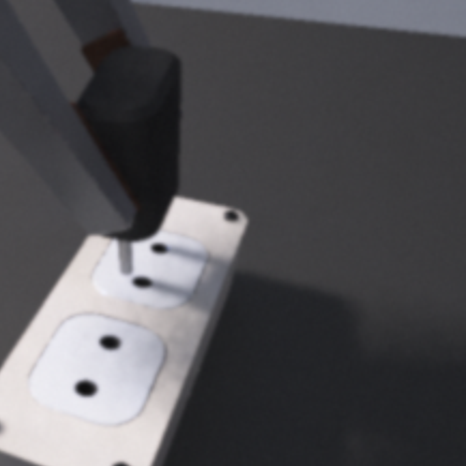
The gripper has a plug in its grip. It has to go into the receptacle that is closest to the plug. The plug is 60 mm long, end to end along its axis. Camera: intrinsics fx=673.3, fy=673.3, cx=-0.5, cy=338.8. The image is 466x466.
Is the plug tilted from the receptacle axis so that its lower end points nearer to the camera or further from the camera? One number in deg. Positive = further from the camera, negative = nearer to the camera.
+8.9
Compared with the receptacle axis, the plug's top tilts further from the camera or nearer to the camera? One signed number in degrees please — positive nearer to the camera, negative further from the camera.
+8.9
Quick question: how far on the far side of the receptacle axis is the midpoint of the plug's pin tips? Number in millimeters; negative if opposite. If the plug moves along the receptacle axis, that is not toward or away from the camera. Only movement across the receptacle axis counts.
+1
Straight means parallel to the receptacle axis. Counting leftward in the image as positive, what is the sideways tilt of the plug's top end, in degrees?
6.7°
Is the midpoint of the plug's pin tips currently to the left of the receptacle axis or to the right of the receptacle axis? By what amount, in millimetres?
Left, 5 mm
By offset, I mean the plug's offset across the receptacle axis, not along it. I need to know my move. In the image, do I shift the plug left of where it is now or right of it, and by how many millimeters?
Right of it, 5 mm
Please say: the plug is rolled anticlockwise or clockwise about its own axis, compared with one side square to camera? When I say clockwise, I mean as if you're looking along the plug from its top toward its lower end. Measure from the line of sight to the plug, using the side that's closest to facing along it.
Clockwise
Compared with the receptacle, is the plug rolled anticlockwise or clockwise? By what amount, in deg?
0.0 degrees
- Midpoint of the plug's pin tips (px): [136, 250]
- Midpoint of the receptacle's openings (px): [151, 264]
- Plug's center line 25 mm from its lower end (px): [133, 188]
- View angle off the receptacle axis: 52.8 degrees
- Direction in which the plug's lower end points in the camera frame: [0.19, 0.62, 0.77]
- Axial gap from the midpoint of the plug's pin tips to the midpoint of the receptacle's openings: 4 mm
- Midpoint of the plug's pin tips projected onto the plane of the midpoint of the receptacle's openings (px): [135, 260]
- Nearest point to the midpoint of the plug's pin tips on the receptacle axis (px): [152, 254]
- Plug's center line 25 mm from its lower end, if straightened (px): [145, 181]
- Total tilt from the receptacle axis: 11.2 degrees
